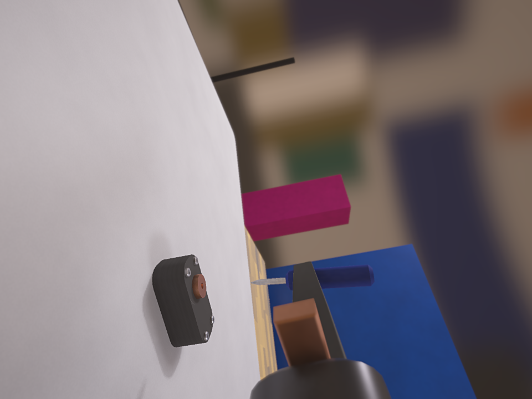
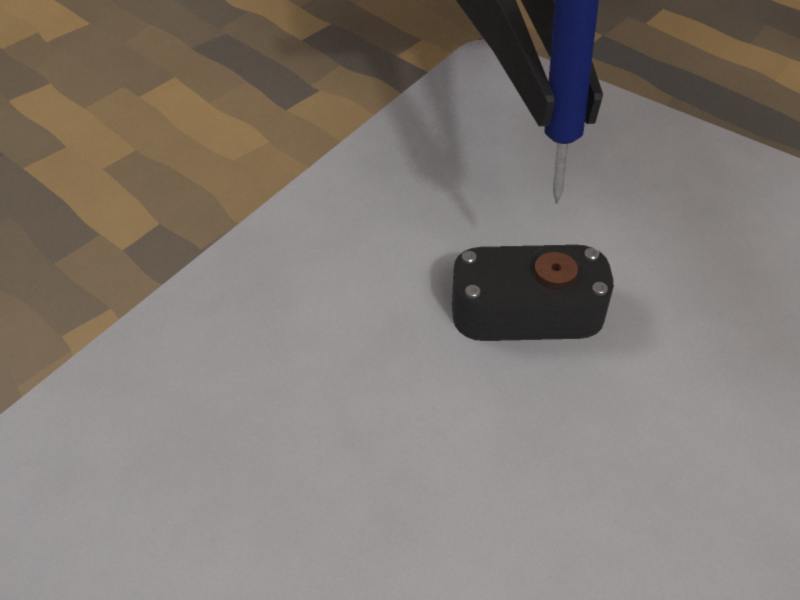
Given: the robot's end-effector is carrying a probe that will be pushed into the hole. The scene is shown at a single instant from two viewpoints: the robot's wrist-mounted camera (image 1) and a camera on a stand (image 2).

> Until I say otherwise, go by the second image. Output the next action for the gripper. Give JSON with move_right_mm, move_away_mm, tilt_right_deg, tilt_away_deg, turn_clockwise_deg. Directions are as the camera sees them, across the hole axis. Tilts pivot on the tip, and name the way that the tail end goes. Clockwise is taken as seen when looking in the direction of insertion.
{"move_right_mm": 3.4, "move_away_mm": 1.5, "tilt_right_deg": 3, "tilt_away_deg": -10, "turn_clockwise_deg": 0}
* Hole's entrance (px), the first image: (202, 285)
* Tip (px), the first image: (250, 282)
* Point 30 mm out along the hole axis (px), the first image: (250, 277)
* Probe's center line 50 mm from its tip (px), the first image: (335, 277)
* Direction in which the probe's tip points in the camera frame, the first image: [-0.95, 0.14, 0.26]
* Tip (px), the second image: (556, 203)
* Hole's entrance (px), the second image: (556, 267)
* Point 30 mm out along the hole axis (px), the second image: (568, 200)
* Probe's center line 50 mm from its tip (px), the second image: (572, 46)
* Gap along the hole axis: 29.1 mm
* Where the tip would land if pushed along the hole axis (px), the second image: (545, 268)
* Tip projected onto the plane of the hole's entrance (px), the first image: (204, 290)
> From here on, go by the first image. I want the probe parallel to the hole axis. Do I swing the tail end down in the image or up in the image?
Up
